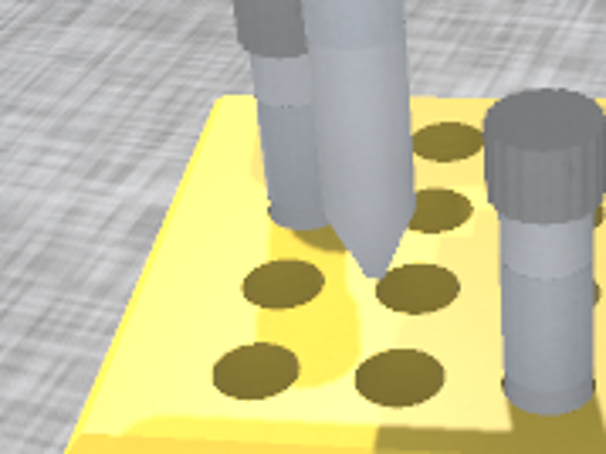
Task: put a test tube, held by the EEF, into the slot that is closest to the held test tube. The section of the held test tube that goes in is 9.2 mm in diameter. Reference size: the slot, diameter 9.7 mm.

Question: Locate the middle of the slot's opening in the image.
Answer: x=399, y=377
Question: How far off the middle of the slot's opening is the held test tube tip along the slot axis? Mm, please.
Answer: 13.4 mm
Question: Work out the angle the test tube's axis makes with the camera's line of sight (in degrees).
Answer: 54°
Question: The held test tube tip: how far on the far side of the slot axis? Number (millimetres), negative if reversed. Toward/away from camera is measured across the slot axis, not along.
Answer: 0.6
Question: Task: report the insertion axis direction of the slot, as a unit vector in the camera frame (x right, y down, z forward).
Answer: [0.10, 0.82, 0.56]
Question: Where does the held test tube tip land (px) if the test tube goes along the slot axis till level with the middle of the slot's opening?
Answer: x=384, y=374
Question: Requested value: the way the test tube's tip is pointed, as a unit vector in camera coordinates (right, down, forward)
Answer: [0.09, 0.82, 0.56]
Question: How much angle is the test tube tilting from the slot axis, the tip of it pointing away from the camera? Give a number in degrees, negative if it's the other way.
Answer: 0
